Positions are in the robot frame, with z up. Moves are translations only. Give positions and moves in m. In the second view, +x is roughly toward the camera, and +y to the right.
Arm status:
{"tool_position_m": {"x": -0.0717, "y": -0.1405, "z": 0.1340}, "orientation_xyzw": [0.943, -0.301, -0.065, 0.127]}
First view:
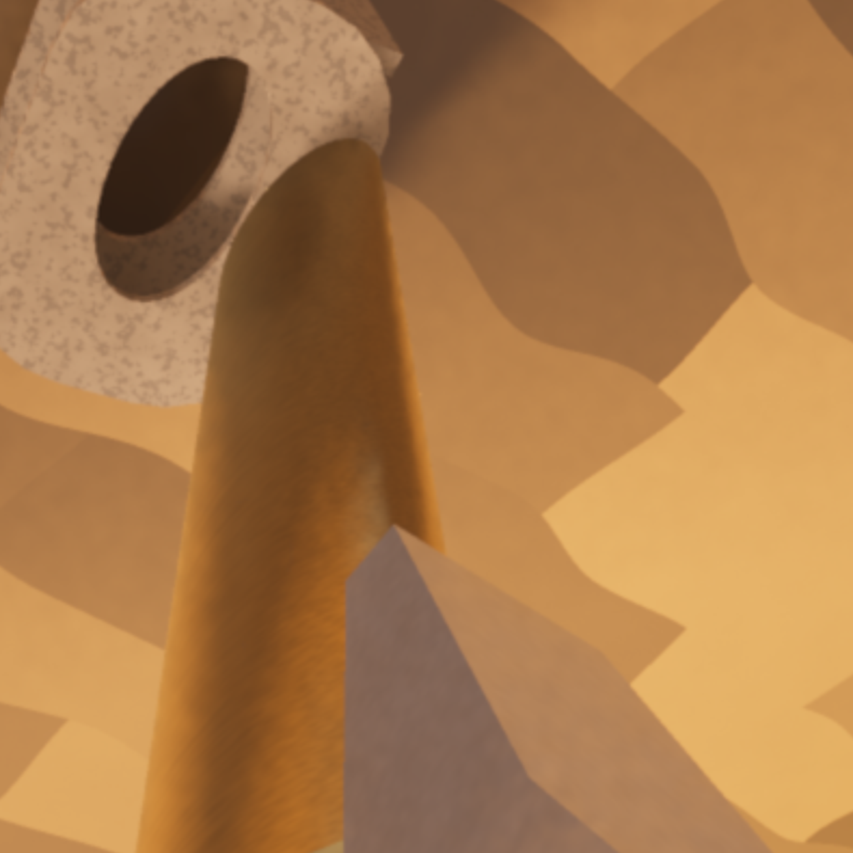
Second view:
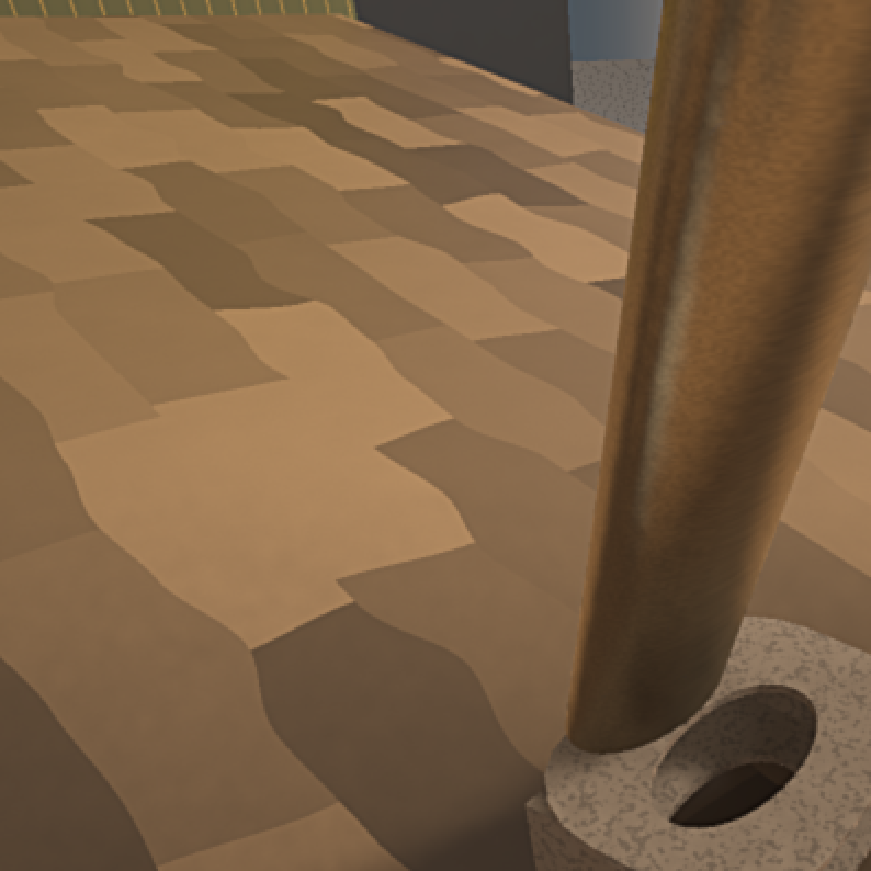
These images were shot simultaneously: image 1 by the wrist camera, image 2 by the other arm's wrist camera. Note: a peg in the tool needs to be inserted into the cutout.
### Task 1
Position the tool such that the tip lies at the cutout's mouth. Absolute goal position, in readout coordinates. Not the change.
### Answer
{"x": -0.0634, "y": -0.1259, "z": 0.1316}

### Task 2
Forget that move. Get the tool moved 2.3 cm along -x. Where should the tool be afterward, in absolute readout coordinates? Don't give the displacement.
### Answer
{"x": -0.0947, "y": -0.1405, "z": 0.1340}
